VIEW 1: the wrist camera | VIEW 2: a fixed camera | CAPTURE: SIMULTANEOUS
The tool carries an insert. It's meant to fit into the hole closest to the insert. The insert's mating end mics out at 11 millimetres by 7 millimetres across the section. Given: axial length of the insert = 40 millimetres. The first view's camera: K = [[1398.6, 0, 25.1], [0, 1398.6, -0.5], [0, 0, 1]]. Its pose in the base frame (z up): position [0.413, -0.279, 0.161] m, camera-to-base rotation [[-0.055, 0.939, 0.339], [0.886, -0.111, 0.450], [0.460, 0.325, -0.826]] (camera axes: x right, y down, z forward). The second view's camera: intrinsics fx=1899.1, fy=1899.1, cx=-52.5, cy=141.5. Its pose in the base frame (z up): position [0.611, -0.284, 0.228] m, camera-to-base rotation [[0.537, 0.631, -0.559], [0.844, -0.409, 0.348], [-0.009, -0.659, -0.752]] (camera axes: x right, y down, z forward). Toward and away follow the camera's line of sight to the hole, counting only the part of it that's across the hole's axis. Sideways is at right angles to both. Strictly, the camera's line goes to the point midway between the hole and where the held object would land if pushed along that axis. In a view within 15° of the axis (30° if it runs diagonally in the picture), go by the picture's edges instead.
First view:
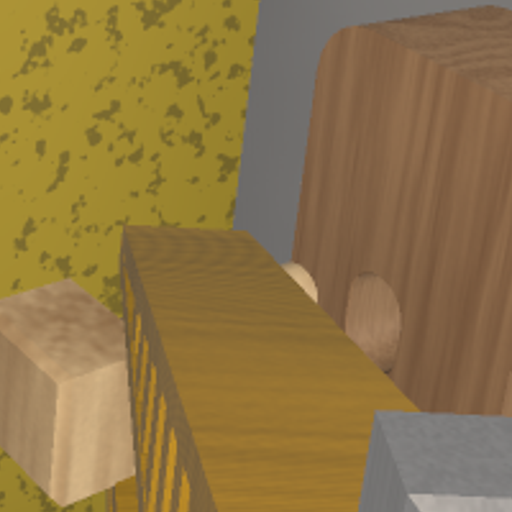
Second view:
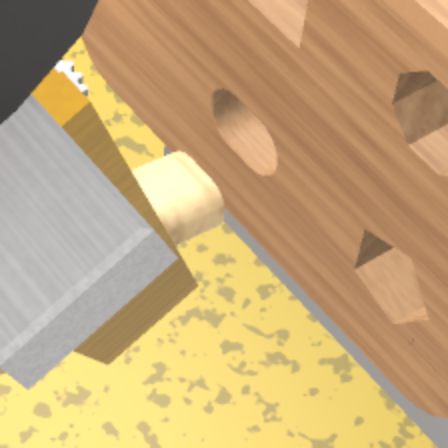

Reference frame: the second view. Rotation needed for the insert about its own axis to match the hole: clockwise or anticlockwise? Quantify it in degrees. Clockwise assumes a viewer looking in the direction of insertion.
0°
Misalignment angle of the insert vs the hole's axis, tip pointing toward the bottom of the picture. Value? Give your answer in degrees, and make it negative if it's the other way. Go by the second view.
4
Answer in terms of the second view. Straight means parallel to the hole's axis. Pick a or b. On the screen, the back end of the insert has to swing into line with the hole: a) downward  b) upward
a
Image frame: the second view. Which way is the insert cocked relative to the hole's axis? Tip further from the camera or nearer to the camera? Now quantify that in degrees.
5° further
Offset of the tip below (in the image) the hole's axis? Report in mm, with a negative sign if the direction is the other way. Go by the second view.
3.5
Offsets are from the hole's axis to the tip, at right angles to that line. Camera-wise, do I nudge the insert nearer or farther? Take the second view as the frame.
nearer
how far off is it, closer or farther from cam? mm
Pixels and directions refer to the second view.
farther, 5.7 mm
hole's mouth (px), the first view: (372, 324)
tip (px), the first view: (294, 306)
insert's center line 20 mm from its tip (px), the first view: (163, 352)
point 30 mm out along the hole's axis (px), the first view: (155, 384)
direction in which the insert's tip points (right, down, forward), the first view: [0.83, -0.14, 0.54]
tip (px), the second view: (196, 188)
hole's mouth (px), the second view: (243, 132)
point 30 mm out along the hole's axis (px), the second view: (36, 238)
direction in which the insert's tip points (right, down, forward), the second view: [0.84, -0.33, 0.43]
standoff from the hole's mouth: 6.2 mm
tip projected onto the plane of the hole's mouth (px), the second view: (236, 167)
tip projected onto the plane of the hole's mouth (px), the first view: (335, 295)
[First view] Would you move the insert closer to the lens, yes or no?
Yes
